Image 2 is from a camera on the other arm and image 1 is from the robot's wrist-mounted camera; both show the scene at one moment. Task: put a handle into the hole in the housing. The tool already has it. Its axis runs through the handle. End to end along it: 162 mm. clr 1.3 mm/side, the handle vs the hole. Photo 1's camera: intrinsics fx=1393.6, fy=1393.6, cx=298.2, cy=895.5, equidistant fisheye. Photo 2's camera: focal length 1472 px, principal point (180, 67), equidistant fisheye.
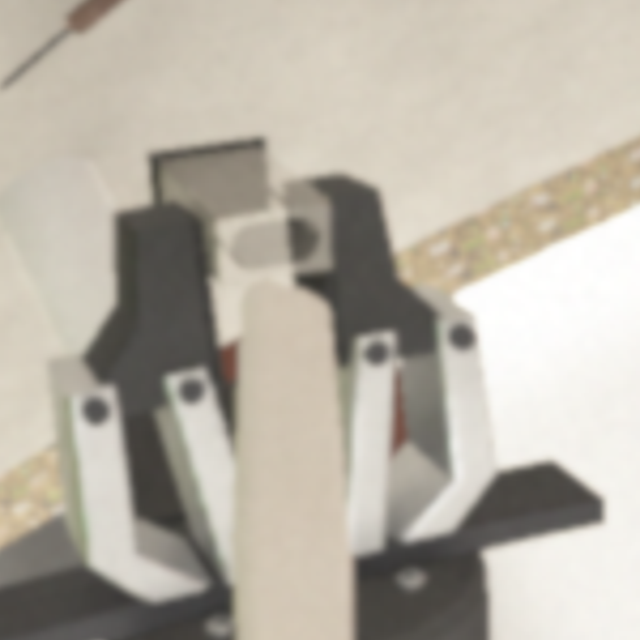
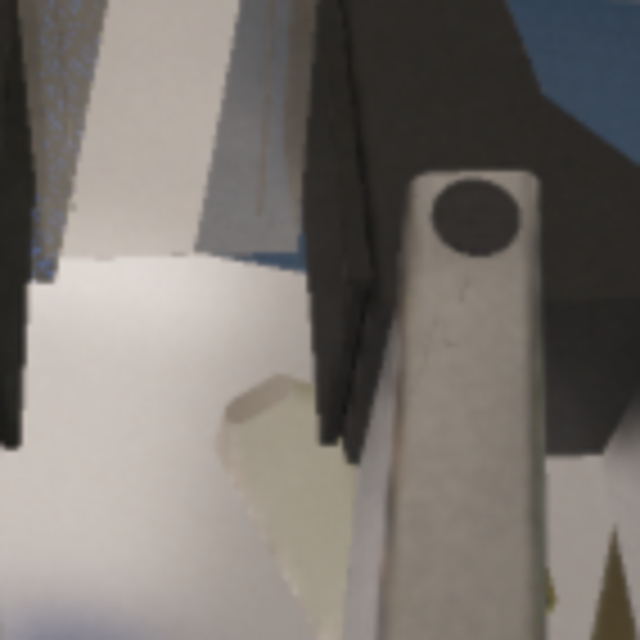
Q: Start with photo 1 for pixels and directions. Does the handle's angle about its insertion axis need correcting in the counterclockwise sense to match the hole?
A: Yes.
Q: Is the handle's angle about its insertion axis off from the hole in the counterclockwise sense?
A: No.
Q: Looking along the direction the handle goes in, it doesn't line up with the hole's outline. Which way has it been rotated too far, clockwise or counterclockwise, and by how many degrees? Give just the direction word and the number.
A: clockwise 23
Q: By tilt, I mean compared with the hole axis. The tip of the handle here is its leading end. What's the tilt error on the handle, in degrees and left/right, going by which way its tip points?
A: 17° right
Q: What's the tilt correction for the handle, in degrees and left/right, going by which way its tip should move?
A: 17° left
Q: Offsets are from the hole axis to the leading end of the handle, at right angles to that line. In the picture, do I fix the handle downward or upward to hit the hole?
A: Fix it downward in the picture.
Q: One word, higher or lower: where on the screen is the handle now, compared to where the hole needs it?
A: higher
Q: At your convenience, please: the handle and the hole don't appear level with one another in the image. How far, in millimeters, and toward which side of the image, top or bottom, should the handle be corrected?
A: Toward the bottom, 3.1 mm
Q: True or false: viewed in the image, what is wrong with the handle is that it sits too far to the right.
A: False
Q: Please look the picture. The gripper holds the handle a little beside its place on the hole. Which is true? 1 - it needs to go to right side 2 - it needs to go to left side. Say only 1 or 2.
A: 1
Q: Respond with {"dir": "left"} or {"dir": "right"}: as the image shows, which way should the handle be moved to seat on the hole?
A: {"dir": "right"}
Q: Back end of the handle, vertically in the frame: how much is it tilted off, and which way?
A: 2°, down
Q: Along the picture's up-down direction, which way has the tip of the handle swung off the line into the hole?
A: Upward
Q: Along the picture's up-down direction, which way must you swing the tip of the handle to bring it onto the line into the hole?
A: Downward
